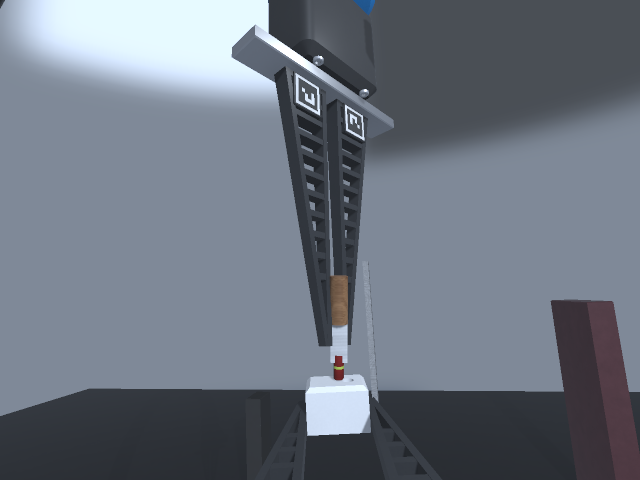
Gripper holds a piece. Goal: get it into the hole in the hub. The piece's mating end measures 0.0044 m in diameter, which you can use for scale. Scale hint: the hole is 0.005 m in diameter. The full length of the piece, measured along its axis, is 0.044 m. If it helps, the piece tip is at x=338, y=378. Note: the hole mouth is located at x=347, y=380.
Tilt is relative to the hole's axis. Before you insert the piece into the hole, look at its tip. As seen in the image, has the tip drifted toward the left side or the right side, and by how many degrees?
The left side, 4 degrees
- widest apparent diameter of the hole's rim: 12 px
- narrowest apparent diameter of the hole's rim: 4 px
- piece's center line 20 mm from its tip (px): x=338, y=331
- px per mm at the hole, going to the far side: 0.7
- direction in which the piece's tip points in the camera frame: [0.00, 1.00, -0.03]

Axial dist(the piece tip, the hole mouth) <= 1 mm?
yes
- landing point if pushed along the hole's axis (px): x=338, y=379
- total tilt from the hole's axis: 4 deg
